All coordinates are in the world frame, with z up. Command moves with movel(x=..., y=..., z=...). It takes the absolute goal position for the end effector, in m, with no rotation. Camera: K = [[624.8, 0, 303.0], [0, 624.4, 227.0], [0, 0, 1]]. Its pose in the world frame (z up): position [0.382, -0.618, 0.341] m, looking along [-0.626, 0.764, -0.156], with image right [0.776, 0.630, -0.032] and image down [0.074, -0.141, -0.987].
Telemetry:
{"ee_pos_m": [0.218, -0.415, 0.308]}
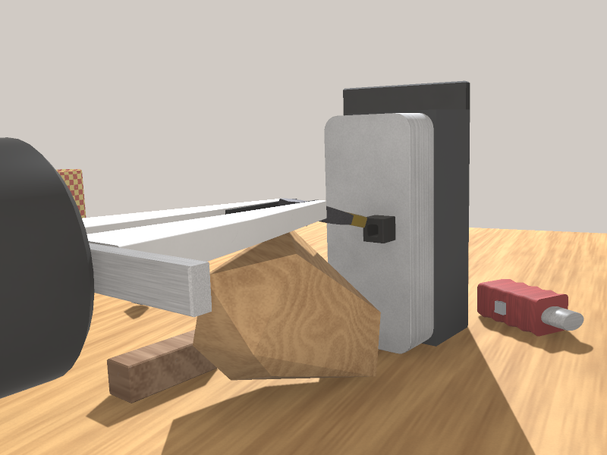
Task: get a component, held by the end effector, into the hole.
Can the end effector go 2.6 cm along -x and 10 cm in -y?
movel(x=0.192, y=-0.515, z=0.308)
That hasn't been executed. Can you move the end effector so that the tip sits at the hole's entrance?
movel(x=0.223, y=-0.414, z=0.304)
